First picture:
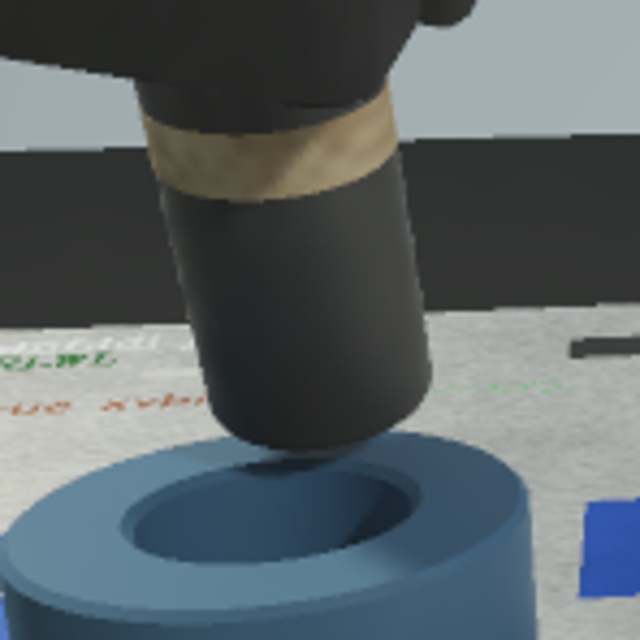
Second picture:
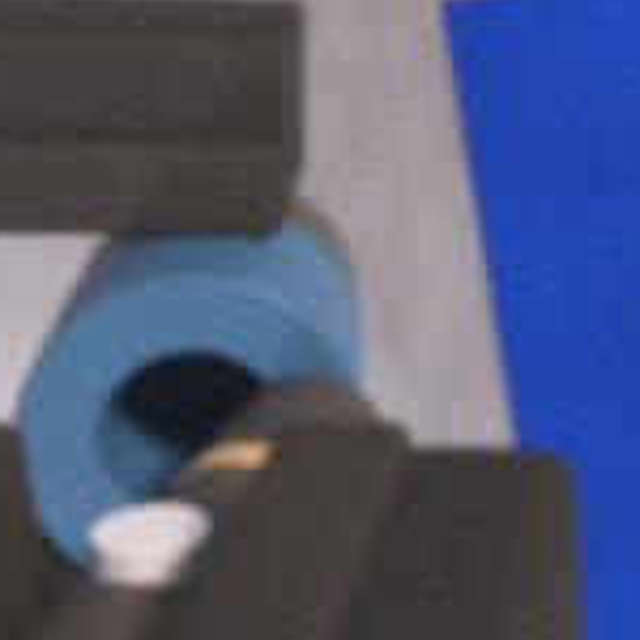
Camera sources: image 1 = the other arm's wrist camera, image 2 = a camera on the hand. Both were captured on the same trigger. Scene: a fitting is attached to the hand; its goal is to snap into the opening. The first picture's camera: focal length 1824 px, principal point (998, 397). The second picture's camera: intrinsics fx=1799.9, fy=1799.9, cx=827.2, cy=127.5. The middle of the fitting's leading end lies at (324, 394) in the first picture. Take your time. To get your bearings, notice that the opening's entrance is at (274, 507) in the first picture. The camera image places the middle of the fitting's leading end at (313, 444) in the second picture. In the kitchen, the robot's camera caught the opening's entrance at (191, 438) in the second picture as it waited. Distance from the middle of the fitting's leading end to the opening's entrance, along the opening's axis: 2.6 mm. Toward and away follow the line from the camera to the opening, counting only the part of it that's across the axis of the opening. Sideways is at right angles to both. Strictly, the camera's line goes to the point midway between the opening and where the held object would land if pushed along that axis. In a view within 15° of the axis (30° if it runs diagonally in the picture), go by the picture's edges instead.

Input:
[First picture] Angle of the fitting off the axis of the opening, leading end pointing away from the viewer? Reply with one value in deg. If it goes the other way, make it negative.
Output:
13
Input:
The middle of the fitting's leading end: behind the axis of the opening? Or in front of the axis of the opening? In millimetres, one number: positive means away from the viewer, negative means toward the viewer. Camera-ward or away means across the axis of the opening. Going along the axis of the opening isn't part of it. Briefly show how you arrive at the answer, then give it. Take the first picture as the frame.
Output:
The first picture: leading end at (324, 394), opening at (274, 507)
The second picture: leading end at (313, 444), opening at (191, 438)
Let g be the gap along the axis, d the offset away from the first picture's camera, and s the offset to the right in the first picture
s ≈ 2.6 mm
In the first picture it looks 5.0 mm out along the axis: 0.93 g + 0.36 d - 0.01 s = 5.0
In the second picture it looks 7.3 mm across the axis (right is positive): 0.83 d + 0.56 s = 7.3
Solving: g = 2.7 mm, d = 7.0 mm
Answer: 7.0
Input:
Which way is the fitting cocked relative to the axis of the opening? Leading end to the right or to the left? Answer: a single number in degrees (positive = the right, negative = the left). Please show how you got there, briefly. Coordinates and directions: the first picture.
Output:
Leading end at (324, 394)
10 mm back along its center line: (287, 202)
If it were straight, that would be at (303, 183)
The difference has a component of 18.7 px to the left
At about 24.04 px/mm, that's 18.7 / 24.04 = 0.8 mm
Its back end leans asin(0.8 / 10) = 5° that way, so its leading end points to the right
Answer: 5
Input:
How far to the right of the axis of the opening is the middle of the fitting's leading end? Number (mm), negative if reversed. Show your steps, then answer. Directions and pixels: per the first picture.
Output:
Leading end at (324, 394), opening at (274, 507)
Gap along the axis ≈ 2.6 mm
Pushed straight in, it lands at (329, 447)
Its miss has a component of 60.7 px to the right
Scale that way ≈ 23.65 px/mm
Offset = 60.7 / 23.65 = 2.6 mm
Answer: 2.6
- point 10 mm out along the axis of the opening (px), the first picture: (250, 284)
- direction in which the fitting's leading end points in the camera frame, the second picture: [-0.01, -0.20, 0.98]
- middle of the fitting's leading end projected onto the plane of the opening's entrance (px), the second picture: (314, 429)
